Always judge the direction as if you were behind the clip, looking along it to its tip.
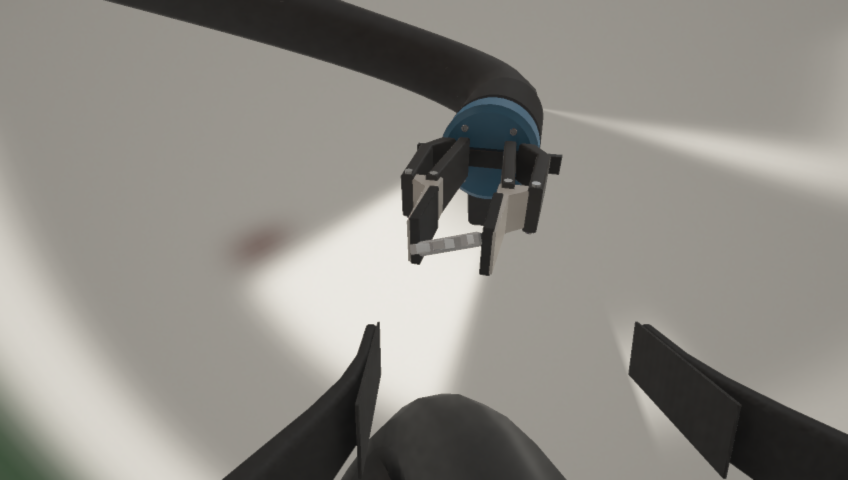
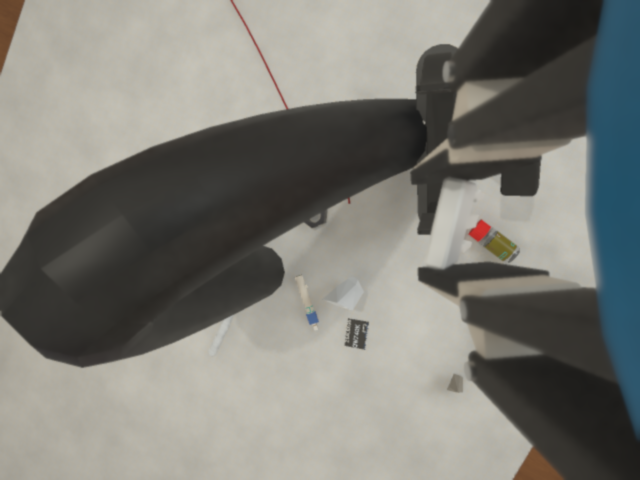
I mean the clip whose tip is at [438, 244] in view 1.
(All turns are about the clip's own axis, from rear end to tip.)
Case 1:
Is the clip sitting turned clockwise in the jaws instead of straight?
Yes
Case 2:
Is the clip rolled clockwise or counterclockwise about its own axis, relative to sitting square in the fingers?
Clockwise
